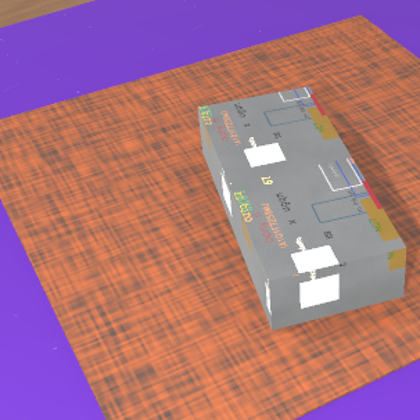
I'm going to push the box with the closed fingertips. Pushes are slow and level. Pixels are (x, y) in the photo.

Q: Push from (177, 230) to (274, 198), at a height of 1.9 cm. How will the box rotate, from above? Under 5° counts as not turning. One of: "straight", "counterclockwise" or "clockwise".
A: straight
